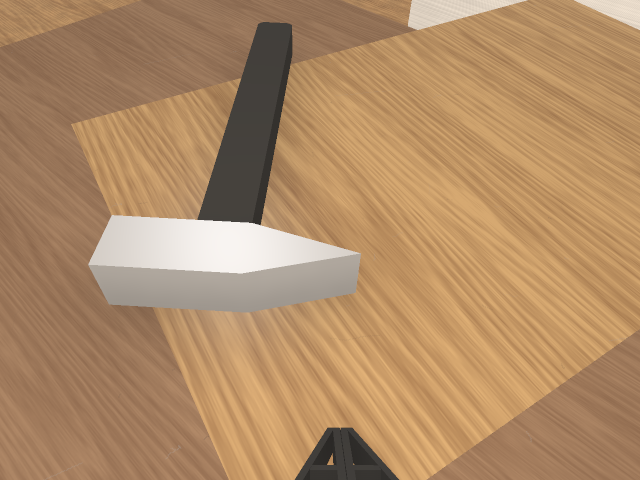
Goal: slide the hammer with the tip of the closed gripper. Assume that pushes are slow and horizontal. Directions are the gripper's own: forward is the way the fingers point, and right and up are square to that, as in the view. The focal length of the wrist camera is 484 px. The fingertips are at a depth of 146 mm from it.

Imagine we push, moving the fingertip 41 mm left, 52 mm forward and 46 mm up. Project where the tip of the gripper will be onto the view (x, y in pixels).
(232, 259)

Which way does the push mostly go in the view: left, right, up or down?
up

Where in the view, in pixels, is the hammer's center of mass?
(216, 243)

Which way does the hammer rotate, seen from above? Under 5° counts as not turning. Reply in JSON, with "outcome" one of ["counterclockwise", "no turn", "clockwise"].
{"outcome": "no turn"}

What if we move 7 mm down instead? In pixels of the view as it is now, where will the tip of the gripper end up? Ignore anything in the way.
(339, 460)

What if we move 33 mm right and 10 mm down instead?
(446, 469)

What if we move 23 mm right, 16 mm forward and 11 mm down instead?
(402, 446)
